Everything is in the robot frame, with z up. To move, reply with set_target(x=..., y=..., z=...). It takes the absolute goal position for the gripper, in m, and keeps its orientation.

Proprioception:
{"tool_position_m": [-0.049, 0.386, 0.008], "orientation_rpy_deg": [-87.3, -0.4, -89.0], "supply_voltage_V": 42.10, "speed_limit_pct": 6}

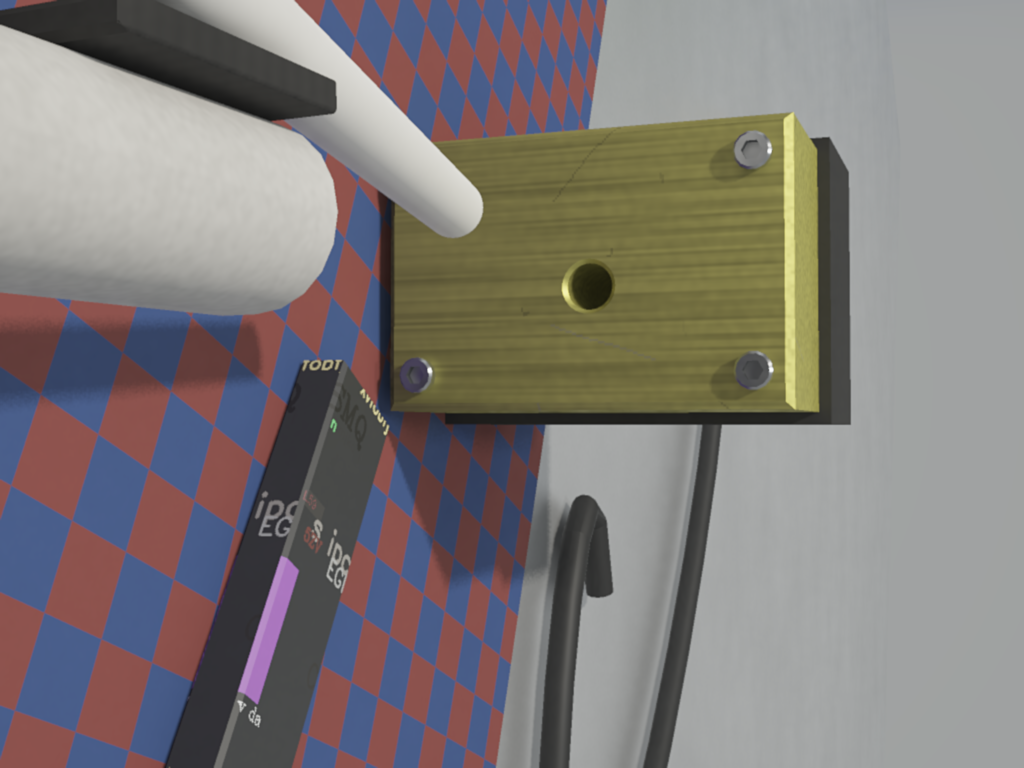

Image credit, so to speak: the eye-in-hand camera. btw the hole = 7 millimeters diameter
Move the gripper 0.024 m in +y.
set_target(x=-0.049, y=0.410, z=0.008)
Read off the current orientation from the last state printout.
[-87.3, -0.4, -89.0]
